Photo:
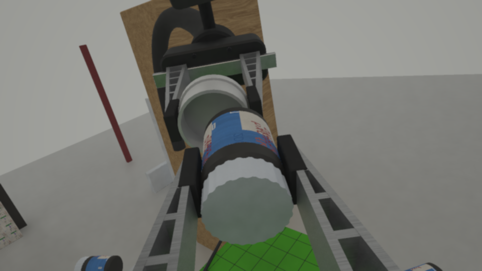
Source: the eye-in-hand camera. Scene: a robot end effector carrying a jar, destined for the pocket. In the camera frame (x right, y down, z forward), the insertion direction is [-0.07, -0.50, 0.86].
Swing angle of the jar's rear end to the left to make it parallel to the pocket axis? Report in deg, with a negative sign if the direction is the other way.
0

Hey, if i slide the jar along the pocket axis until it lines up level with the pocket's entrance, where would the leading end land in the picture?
(235, 124)

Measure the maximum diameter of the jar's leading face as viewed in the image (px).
58 px

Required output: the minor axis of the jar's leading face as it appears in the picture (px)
50 px

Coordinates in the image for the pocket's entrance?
(214, 124)

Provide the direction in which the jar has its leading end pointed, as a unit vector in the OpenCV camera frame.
[-0.07, -0.50, 0.86]

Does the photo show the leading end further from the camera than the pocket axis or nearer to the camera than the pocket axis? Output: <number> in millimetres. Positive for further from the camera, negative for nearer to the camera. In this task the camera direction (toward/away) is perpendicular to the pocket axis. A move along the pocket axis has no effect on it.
1

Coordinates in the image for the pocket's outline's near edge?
(211, 92)

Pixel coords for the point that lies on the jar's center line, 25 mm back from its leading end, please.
(240, 161)

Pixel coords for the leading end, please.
(236, 135)

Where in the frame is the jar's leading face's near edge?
(235, 109)
